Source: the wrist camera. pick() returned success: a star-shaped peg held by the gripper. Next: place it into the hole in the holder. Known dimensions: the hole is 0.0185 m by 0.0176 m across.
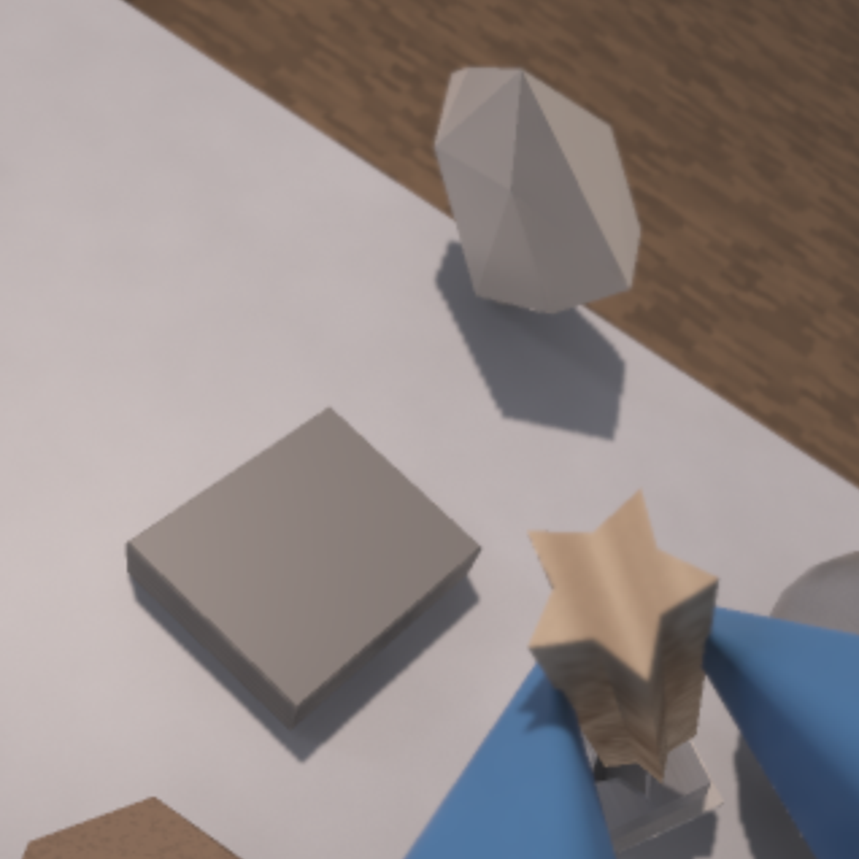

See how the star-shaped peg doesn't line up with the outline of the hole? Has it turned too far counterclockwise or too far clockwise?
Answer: clockwise
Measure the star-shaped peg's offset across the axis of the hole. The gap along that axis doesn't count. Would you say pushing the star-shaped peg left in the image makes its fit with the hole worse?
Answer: No
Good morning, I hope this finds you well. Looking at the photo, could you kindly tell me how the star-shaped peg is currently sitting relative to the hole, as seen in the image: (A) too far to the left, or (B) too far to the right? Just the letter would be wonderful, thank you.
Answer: B
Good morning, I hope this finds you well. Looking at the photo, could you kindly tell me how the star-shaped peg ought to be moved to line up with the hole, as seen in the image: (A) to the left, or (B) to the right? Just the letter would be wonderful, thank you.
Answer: A
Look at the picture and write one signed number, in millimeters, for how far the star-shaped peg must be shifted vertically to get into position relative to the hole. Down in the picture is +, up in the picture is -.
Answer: +1.0 mm
